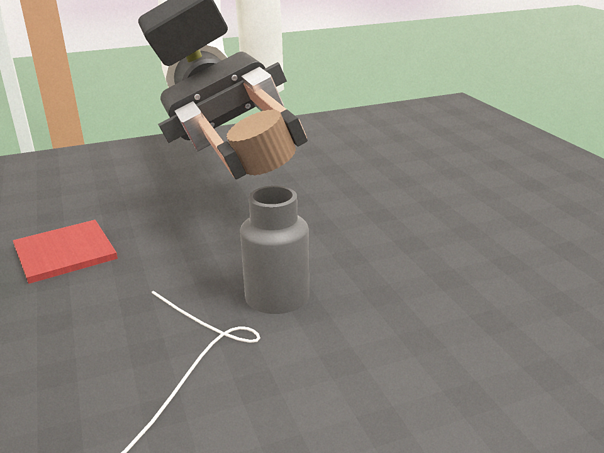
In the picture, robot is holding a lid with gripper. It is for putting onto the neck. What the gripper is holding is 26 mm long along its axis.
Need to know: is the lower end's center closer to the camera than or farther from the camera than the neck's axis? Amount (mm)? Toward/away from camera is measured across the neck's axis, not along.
6 mm farther
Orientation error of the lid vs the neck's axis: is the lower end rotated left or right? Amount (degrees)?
21° right
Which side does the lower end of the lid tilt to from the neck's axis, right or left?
right
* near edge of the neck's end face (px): (273, 205)
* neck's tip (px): (272, 195)
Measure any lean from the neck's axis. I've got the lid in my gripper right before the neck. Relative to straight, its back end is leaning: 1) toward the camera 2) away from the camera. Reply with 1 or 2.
1
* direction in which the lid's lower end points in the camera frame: [0.37, 0.78, 0.51]
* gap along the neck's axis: 24 mm
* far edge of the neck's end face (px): (272, 185)
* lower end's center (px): (269, 158)
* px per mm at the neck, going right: 1.5
